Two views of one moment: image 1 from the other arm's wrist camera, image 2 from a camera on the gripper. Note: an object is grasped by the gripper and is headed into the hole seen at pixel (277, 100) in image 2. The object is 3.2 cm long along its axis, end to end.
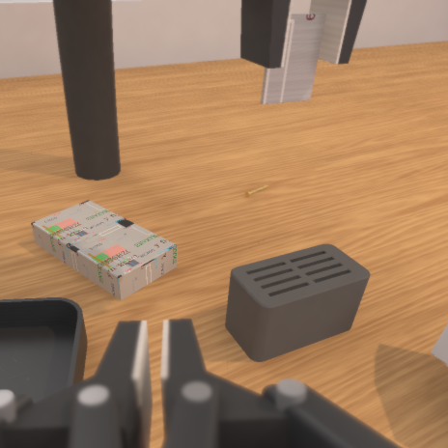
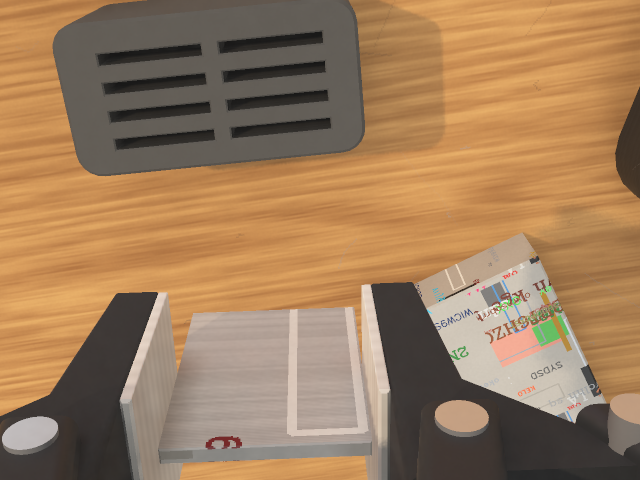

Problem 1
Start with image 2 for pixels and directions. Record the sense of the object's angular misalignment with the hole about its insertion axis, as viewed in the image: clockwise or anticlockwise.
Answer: clockwise
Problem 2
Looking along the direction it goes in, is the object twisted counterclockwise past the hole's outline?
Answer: No.
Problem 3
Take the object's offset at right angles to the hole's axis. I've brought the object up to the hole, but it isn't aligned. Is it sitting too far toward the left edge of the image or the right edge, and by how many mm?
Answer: The right edge, 2.6 mm
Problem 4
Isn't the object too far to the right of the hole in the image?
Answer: Yes
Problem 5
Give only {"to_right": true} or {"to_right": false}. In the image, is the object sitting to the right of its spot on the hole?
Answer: {"to_right": true}
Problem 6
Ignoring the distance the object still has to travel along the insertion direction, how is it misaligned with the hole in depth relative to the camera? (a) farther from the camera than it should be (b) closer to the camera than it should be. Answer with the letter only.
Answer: a
